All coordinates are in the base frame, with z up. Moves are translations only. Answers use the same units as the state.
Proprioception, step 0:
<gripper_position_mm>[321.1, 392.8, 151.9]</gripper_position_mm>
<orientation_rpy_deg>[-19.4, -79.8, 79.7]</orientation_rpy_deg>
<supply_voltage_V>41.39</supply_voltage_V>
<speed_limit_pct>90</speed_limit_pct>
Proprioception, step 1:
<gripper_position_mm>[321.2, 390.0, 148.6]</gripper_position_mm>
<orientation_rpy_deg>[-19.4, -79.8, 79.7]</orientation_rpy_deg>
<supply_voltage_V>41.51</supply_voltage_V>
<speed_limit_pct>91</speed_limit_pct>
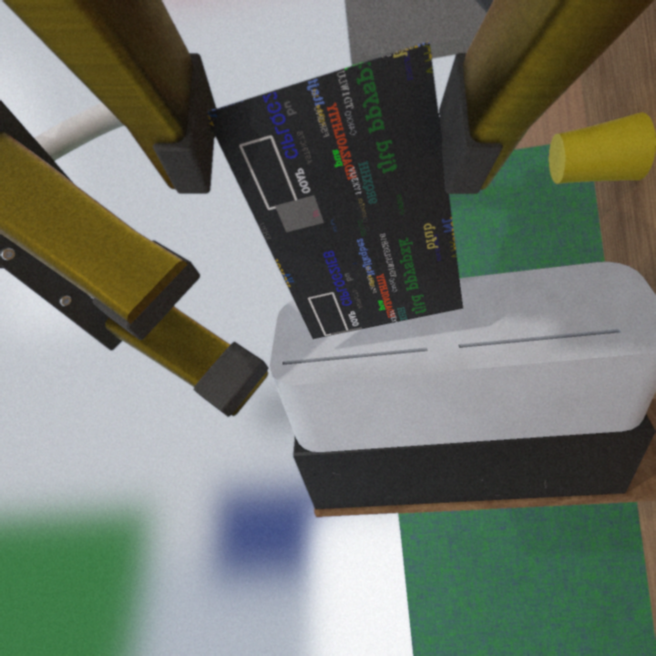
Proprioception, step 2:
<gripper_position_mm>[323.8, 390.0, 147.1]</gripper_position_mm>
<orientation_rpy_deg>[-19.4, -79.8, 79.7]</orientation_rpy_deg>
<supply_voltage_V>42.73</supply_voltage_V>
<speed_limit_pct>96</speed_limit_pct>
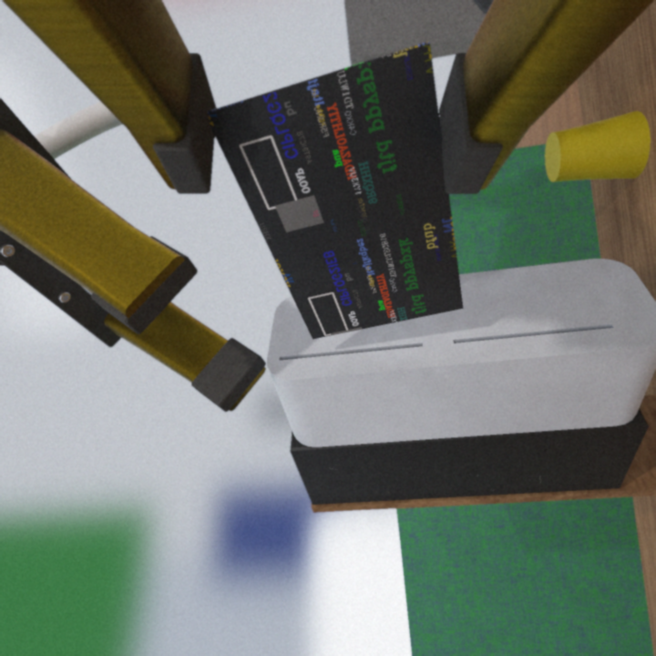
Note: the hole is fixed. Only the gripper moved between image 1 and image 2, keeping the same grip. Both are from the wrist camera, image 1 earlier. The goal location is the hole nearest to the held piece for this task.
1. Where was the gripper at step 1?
[321.2, 390.0, 148.6]
